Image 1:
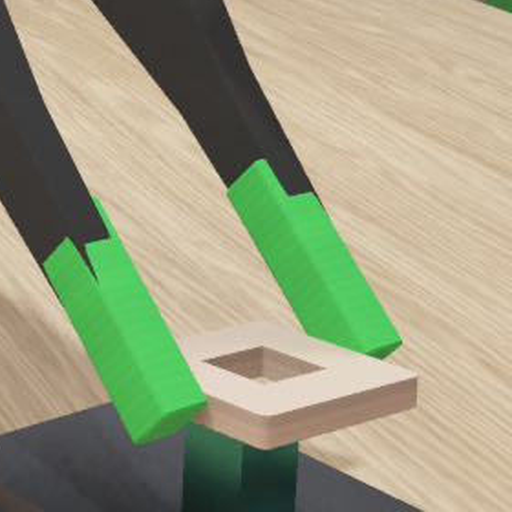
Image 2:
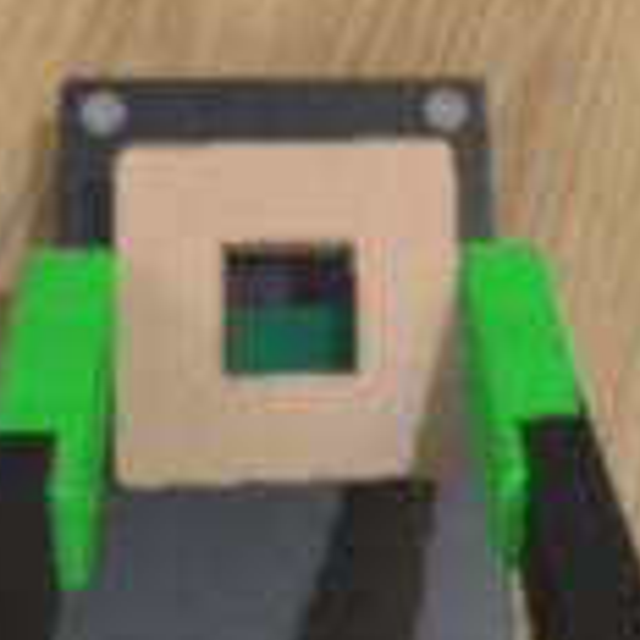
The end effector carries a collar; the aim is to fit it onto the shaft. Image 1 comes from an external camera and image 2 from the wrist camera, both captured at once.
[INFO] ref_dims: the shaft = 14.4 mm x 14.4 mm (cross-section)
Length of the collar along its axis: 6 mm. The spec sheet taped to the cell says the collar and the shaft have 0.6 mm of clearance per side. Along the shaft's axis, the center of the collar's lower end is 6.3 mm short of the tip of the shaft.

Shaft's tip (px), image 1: (243, 419)
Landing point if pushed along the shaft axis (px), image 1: (260, 429)
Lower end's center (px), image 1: (262, 396)
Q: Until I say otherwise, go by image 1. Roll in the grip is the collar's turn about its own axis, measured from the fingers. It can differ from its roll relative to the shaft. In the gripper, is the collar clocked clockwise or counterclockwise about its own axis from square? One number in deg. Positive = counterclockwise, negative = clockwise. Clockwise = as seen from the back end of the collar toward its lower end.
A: 0
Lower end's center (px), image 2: (291, 315)
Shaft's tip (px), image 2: (288, 365)
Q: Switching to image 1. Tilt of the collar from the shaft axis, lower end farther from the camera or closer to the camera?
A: Closer
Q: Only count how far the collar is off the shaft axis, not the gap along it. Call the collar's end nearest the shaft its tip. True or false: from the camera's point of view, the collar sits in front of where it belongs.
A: True
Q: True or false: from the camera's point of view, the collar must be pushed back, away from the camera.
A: True
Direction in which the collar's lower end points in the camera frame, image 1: [-0.01, 0.99, 0.17]
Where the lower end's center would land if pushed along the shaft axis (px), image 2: (291, 327)
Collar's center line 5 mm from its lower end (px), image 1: (263, 369)
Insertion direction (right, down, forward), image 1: [-0.01, 0.97, 0.24]
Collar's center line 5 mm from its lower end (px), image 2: (289, 308)
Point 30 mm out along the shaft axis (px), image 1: (252, 262)
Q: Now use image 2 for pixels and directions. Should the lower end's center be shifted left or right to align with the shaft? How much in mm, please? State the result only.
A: 0 mm
